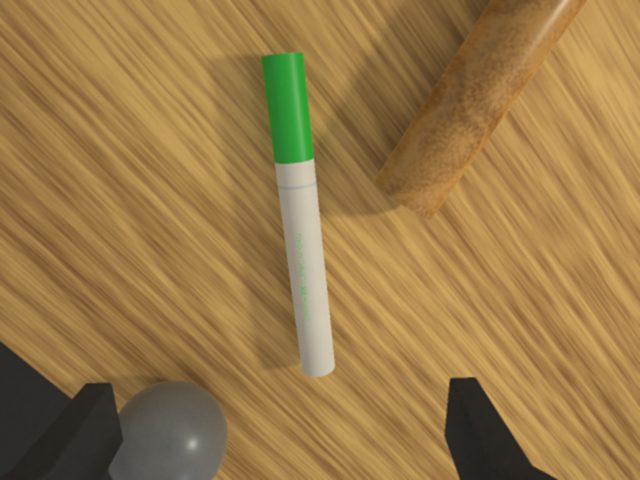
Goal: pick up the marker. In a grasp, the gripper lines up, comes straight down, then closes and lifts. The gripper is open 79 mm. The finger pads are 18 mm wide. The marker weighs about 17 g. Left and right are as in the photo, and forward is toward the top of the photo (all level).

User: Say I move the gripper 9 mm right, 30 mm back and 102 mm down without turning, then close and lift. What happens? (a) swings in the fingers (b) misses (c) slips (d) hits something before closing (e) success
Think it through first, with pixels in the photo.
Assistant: Open fingertips: (236, 315) and (403, 312)
Their height above the table: 3 mm
Way in: clear.
The fingers overlap it by 13 mm from their tips.
Width at the pads: 17 mm
Once gripped, the pads press on it head-on.
Weight: about 17 g
Center of mass: (302, 228), 45 mm horizontally from the middle of where it's gripped
The pads can hold that.
Answer: e
